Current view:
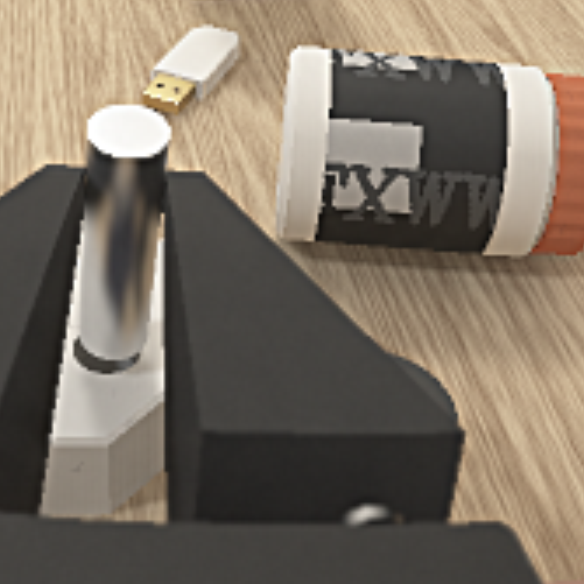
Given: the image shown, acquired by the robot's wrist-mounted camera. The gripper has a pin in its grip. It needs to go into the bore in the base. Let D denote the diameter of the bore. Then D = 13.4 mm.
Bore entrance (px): (107, 348)
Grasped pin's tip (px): (113, 333)
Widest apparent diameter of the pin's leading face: 69 px
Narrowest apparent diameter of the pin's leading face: 53 px
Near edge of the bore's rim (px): (107, 373)
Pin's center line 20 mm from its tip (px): (118, 261)
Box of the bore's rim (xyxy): [72, 324, 142, 373]
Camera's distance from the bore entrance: 21.0 cm
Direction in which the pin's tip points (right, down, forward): [-0.07, 0.79, 0.61]
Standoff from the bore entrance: 6 mm
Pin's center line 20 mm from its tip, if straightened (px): (112, 253)
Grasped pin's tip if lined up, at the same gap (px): (107, 327)
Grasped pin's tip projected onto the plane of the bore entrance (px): (113, 354)
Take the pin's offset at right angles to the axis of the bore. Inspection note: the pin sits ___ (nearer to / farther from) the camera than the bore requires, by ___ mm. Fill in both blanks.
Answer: Nearer to, 2 mm
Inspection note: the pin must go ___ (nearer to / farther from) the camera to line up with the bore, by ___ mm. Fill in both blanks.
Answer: Farther from, 2 mm
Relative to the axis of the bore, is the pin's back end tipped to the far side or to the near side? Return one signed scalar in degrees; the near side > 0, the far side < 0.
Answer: 5
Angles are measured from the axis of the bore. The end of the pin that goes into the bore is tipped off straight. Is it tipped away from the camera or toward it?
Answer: away
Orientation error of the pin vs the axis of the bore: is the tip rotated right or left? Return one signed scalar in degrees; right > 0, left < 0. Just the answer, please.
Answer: -3
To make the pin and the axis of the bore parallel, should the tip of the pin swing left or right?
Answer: Right
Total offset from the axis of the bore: 2 mm
